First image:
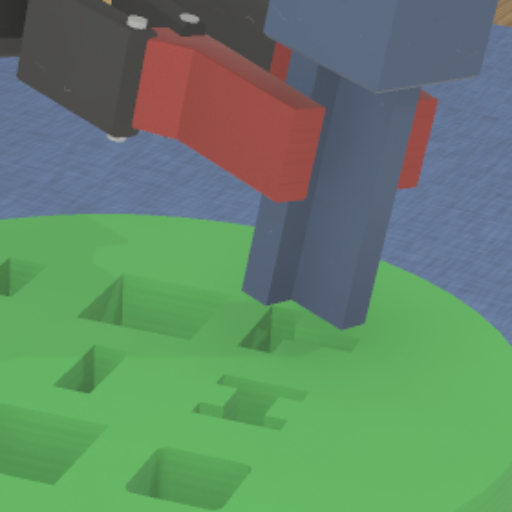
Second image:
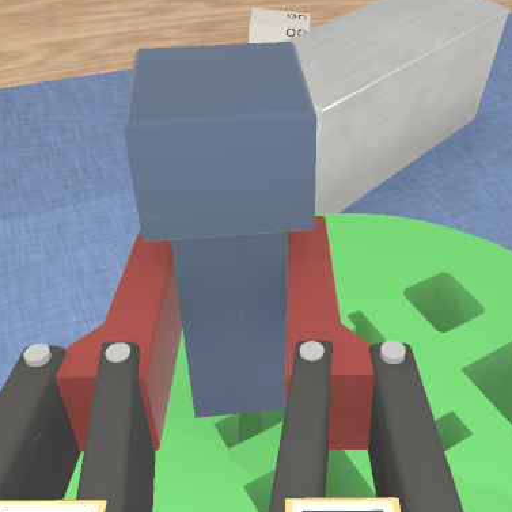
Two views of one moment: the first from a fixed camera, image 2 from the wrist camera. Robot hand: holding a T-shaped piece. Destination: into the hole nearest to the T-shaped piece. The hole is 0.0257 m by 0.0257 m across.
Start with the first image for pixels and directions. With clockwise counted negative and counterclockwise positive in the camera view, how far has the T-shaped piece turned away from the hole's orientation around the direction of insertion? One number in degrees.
-26°
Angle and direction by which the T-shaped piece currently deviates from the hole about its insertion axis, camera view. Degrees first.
26° clockwise
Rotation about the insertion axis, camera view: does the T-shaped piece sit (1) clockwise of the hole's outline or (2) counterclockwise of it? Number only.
1
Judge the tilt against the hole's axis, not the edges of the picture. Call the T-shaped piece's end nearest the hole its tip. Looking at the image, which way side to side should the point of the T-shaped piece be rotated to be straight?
Right
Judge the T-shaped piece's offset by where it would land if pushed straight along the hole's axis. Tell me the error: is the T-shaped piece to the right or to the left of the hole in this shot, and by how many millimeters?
To the right, 1.8 millimeters
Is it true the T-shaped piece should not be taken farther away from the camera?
Yes
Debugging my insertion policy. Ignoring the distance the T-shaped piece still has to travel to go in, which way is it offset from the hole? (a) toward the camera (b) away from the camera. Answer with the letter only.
b
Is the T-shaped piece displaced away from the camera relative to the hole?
Yes
